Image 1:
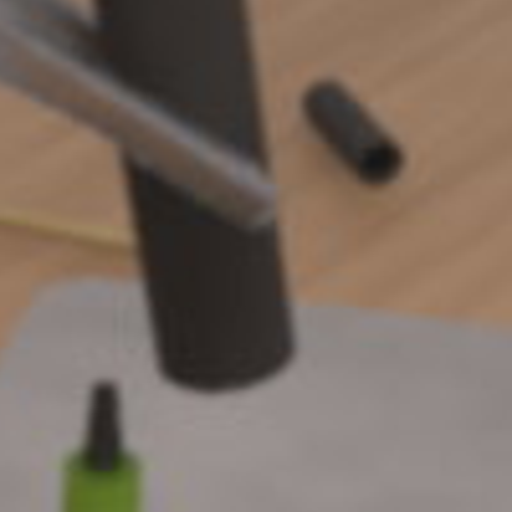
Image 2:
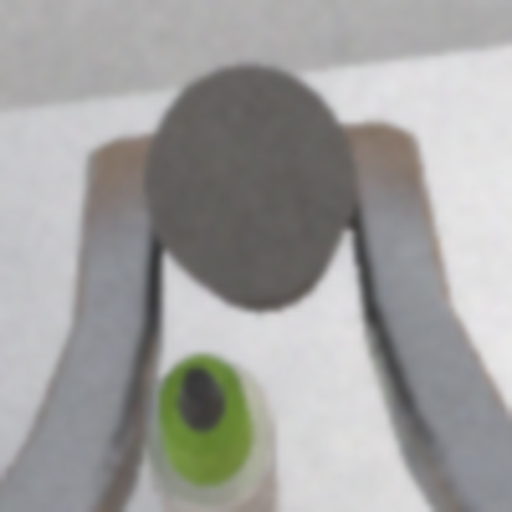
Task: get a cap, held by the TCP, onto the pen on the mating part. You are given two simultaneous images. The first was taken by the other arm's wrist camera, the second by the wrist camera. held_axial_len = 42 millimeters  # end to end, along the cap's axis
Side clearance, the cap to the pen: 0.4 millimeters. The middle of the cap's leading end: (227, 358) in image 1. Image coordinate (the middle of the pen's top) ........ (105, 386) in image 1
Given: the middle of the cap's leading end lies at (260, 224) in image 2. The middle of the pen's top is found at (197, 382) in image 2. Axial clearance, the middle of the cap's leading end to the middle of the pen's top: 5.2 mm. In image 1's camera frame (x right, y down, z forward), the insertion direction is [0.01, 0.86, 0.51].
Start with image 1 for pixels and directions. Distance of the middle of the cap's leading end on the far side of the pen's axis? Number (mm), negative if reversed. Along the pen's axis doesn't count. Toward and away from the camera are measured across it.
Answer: -3

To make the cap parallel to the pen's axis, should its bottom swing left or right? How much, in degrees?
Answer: Left, 11°

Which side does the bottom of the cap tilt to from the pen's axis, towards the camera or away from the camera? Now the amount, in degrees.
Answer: Away, 2°

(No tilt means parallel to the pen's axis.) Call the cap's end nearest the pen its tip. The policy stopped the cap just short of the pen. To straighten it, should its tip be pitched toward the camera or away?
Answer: Its tip should be pitched toward the camera.
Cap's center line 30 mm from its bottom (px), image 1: (178, 58)
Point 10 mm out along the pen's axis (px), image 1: (108, 292)
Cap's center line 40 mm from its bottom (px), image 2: (250, 180)
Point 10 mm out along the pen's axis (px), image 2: (191, 355)
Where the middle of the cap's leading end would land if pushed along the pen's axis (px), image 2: (261, 241)
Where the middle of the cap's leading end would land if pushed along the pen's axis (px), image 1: (224, 407)
